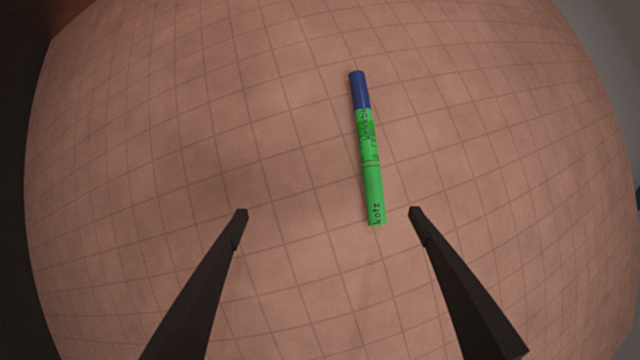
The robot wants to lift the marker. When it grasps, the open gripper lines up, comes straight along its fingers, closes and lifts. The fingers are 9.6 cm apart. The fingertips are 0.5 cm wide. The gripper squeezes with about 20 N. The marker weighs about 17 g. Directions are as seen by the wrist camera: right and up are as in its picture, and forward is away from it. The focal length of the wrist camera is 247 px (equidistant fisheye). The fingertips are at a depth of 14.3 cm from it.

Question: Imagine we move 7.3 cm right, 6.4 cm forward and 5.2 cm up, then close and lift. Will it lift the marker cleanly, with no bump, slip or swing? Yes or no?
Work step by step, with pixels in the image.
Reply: Open fingertips: [355, 143] and [454, 145]
Their height above the table: 1.2 cm
Way in: clear.
The fingers overlap it by 0.7 cm from their tips.
Width at the pads: 1.5 cm
Once gripped, the pads press on it about 30° from head-on.
Weight: about 17 g
Center of mass: [367, 143]
The pads can hold that.
Answer: Yes

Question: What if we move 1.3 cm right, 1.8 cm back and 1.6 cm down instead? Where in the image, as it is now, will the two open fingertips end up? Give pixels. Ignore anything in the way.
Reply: [262, 247] and [438, 241]
